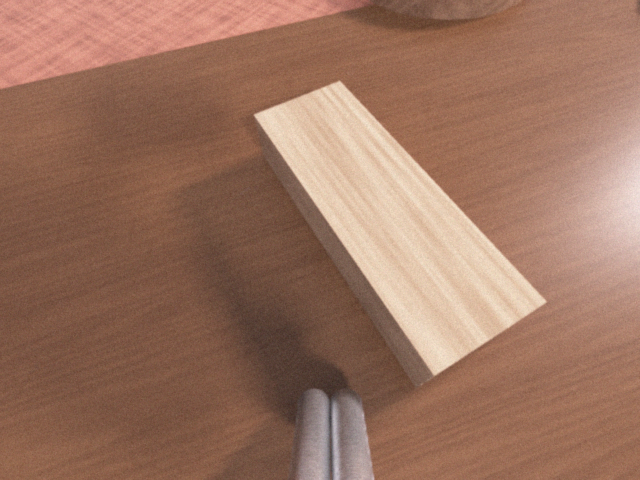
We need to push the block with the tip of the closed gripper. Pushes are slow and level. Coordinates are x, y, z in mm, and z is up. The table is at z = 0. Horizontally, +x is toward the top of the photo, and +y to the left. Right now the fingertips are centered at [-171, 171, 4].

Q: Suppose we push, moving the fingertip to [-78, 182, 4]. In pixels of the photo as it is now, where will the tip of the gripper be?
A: [303, 179]

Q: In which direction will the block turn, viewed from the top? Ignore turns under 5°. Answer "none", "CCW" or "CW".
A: CW
